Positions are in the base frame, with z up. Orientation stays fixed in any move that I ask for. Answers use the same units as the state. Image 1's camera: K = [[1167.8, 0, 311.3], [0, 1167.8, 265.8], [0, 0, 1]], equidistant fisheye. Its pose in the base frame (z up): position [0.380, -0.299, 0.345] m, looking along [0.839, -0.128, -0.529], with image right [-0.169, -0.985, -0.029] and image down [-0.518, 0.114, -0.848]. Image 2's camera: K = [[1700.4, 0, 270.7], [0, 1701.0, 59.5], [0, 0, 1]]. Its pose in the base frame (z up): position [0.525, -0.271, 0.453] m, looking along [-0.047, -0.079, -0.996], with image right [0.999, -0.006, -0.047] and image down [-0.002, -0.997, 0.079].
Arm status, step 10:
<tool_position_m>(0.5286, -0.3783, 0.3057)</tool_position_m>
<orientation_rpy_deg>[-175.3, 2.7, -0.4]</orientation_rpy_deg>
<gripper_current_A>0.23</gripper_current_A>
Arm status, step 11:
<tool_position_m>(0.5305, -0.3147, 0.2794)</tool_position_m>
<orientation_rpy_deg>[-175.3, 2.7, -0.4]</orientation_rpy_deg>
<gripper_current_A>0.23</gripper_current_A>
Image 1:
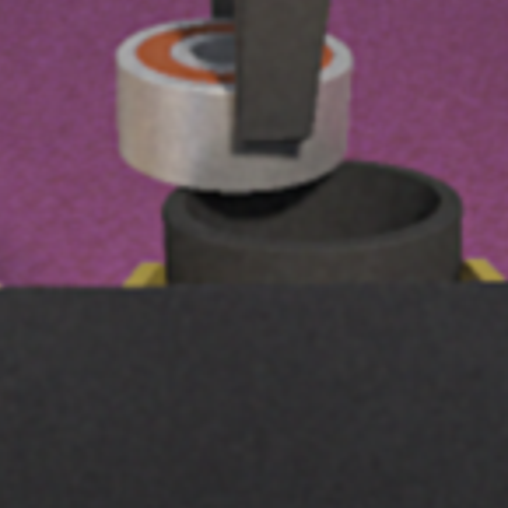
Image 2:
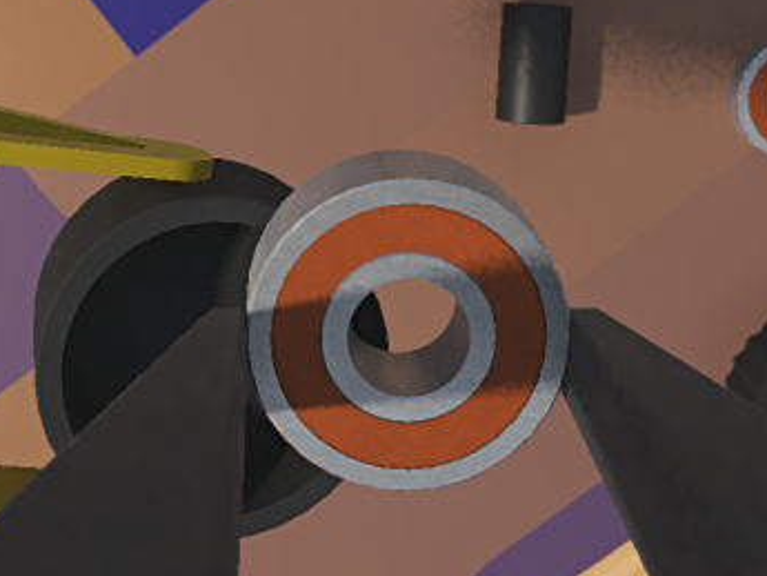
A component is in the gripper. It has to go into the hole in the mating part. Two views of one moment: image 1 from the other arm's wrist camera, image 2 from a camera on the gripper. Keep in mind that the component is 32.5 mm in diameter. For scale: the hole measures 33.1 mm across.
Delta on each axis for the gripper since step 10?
(0.0019, 0.0636, -0.0263)

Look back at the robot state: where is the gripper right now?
(0.5305, -0.3147, 0.2794)
